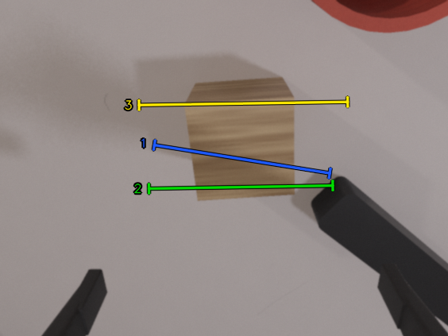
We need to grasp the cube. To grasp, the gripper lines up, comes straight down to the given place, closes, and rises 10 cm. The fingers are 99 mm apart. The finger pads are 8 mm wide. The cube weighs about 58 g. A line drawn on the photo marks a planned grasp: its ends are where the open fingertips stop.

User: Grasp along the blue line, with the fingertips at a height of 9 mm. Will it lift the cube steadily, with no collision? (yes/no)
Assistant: yes
